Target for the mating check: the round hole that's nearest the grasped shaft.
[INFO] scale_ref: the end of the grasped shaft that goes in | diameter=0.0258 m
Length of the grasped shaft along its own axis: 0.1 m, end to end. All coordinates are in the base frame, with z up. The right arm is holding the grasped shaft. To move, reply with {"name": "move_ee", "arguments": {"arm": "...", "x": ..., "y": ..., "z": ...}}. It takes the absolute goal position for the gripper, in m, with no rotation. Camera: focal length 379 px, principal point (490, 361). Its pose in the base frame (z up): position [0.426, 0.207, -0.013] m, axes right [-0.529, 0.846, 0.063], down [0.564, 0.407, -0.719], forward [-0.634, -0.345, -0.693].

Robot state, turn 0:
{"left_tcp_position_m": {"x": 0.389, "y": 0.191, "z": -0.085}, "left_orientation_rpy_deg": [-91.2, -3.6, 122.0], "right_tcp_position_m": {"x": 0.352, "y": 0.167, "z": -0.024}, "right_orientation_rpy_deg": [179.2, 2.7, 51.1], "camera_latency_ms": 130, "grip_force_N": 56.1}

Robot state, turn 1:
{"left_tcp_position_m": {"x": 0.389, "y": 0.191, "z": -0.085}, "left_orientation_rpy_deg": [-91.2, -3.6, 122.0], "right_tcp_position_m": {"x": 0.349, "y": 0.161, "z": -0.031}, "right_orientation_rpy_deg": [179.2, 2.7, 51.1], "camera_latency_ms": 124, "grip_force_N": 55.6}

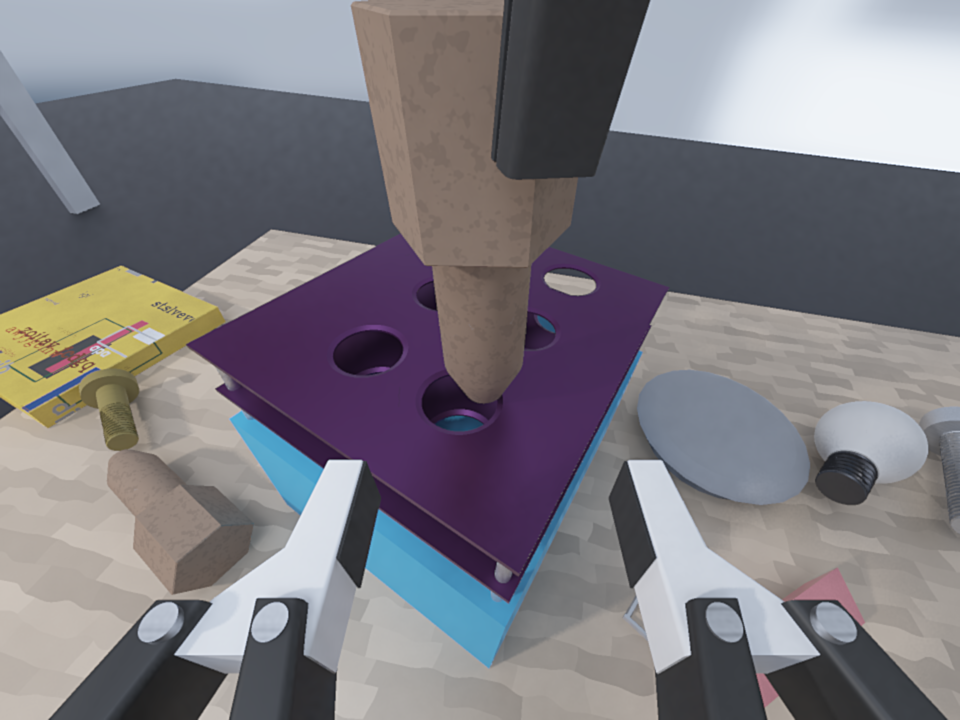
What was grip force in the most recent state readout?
55.6 N
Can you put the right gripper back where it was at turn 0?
{"name": "move_ee", "arguments": {"arm": "right", "x": 0.352, "y": 0.167, "z": -0.024}}
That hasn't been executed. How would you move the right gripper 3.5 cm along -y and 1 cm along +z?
{"name": "move_ee", "arguments": {"arm": "right", "x": 0.349, "y": 0.126, "z": -0.021}}
